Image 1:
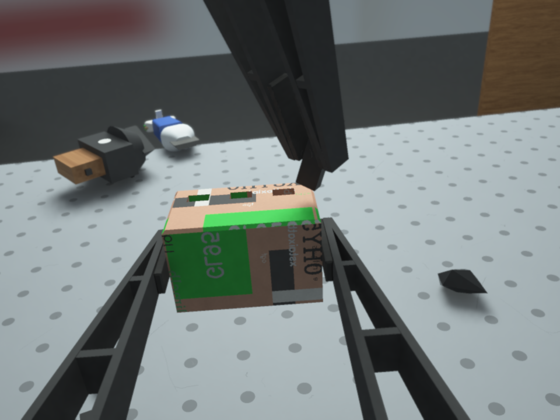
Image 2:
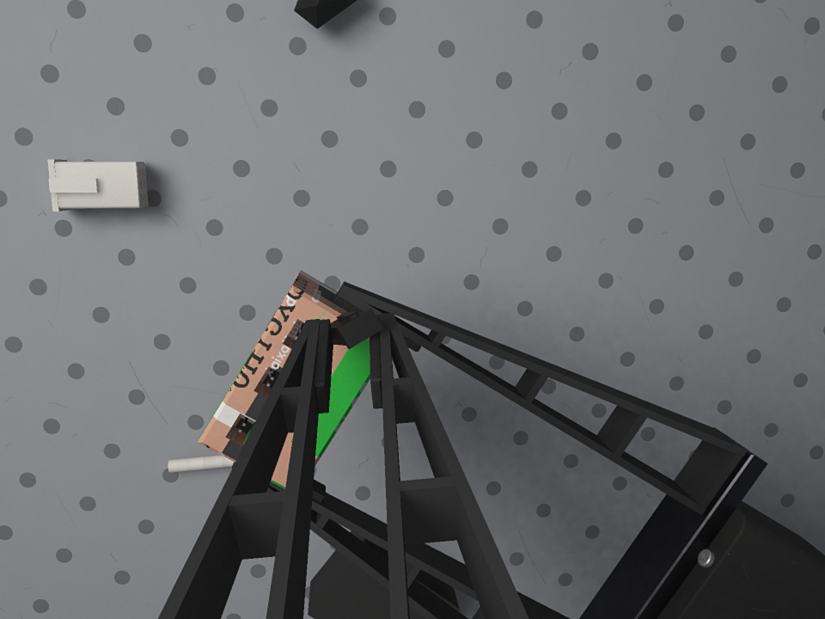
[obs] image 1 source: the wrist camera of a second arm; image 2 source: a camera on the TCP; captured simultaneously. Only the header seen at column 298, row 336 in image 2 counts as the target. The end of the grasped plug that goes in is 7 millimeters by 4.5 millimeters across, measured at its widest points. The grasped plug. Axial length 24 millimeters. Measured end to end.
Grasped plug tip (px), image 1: (307, 185)
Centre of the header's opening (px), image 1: (283, 191)
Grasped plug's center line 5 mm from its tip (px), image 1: (312, 171)
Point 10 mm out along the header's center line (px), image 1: (281, 164)
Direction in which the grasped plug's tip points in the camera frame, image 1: [-0.24, 0.83, 0.51]
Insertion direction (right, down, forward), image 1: [0.06, 0.88, 0.46]
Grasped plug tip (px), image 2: (338, 329)
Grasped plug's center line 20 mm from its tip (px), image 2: (357, 328)
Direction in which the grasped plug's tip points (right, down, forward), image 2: [-0.30, 0.03, 0.95]
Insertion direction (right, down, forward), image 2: [-0.09, -0.18, 0.98]
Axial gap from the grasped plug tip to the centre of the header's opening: 5.2 mm
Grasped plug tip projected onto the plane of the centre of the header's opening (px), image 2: (338, 324)
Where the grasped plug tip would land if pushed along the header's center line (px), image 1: (308, 199)
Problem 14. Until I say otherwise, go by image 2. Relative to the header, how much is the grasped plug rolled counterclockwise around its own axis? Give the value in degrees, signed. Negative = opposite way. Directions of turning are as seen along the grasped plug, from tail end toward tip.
-30
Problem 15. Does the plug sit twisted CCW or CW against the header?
It sits twisted 30° CW.
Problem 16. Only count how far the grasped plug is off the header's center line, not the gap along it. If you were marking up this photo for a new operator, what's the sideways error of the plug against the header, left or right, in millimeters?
Right, 10.0 mm
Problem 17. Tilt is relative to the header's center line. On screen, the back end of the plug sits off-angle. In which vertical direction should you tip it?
Down
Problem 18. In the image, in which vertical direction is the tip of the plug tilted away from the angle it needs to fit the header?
Down
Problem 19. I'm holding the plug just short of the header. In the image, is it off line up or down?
up
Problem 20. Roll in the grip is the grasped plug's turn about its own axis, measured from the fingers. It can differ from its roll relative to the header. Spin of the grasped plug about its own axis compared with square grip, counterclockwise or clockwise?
Counterclockwise
